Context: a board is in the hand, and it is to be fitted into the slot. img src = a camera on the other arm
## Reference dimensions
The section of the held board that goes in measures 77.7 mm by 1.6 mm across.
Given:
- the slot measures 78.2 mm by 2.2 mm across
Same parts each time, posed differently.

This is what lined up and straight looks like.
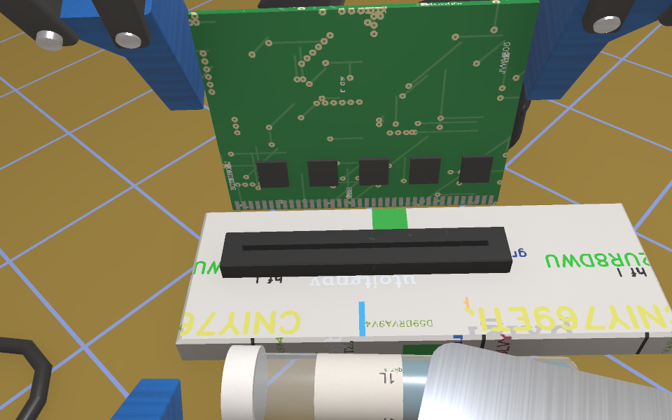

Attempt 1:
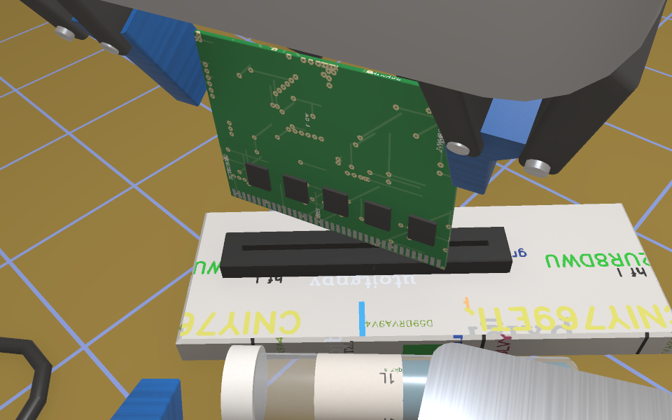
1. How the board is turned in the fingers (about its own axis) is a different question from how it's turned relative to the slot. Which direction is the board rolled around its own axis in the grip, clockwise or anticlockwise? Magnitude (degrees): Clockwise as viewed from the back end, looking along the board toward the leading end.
0°

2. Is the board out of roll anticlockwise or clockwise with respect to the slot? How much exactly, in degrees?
clockwise, 27°

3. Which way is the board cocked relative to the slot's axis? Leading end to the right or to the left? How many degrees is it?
0°

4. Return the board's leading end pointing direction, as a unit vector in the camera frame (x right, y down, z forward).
[0.04, 0.70, 0.71]

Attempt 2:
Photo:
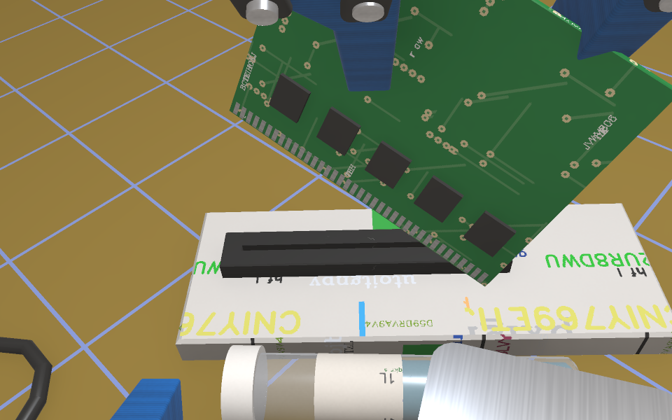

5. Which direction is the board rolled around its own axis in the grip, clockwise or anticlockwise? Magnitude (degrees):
clockwise, 28°

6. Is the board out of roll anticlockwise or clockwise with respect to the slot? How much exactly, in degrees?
clockwise, 27°

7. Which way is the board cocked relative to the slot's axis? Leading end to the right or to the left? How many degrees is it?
left, 24°

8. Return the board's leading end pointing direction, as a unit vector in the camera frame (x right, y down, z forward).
[-0.36, 0.62, 0.69]

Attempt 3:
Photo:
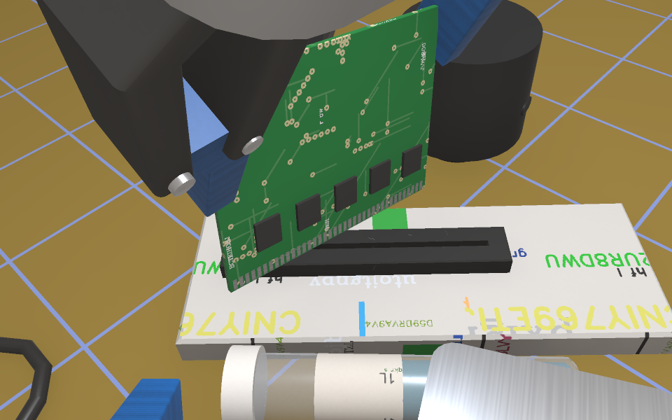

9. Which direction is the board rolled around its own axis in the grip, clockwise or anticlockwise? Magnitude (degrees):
clockwise, 4°

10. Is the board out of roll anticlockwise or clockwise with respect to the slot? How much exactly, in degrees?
anticlockwise, 41°

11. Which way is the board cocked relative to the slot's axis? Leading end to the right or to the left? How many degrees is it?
left, 1°

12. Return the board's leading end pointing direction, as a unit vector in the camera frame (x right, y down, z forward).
[0.02, 0.80, 0.59]

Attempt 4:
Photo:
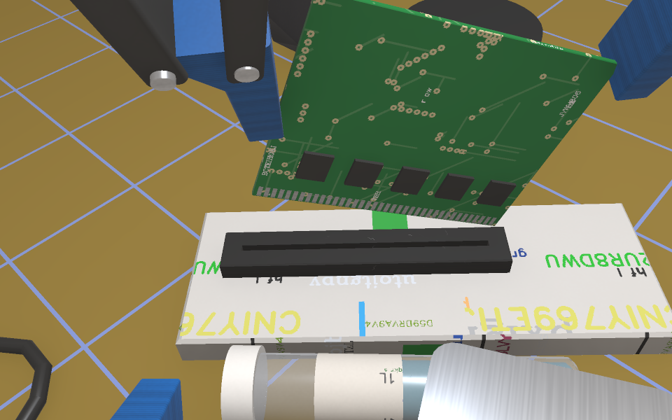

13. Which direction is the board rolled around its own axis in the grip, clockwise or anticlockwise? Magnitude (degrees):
clockwise, 1°

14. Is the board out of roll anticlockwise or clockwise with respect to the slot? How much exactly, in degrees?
anticlockwise, 8°

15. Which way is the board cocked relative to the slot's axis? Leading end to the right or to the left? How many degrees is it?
left, 20°

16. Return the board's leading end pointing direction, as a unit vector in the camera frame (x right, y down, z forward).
[-0.31, 0.65, 0.69]

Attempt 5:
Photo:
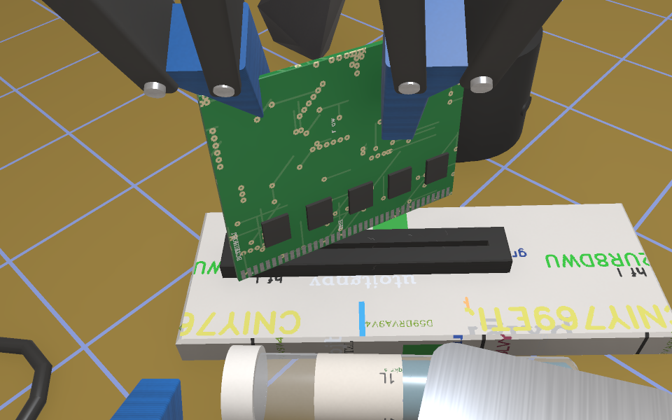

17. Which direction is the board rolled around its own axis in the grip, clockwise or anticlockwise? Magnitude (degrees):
anticlockwise, 31°

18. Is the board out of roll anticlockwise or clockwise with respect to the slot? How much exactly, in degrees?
anticlockwise, 29°

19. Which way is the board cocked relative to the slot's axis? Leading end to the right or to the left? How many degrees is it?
0°

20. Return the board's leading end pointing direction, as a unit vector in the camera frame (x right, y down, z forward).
[0.04, 0.75, 0.66]

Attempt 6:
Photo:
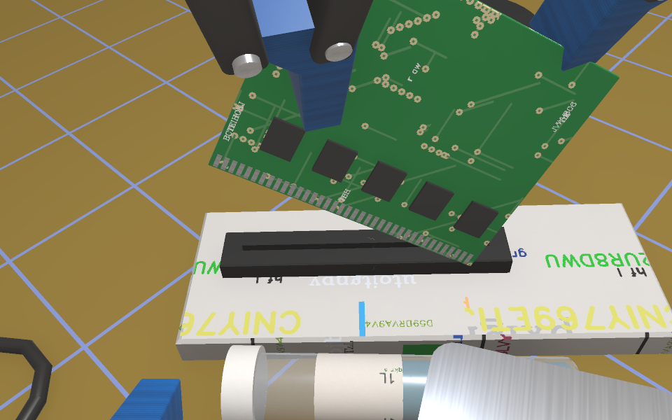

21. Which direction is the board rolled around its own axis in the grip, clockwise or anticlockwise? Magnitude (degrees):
clockwise, 15°

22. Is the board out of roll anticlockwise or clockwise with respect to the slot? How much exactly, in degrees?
0°

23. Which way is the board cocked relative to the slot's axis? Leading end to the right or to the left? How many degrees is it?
left, 29°

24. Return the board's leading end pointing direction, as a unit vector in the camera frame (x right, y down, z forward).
[-0.44, 0.75, 0.50]

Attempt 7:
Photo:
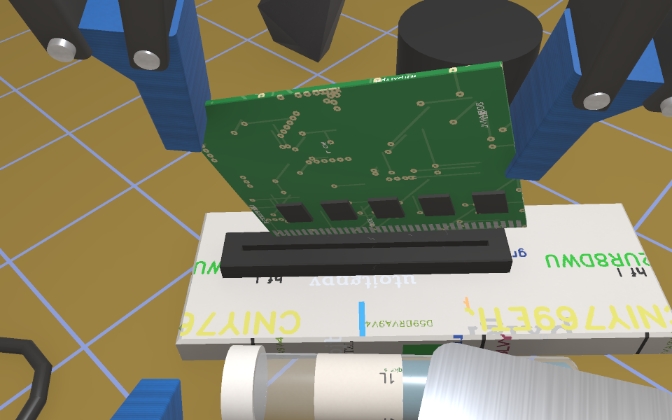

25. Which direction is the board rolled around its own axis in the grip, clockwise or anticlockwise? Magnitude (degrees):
clockwise, 7°

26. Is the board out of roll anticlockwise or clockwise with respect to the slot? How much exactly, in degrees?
clockwise, 11°

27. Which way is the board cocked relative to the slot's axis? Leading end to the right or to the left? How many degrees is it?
right, 16°

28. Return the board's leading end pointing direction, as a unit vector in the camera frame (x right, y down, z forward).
[0.33, 0.52, 0.79]
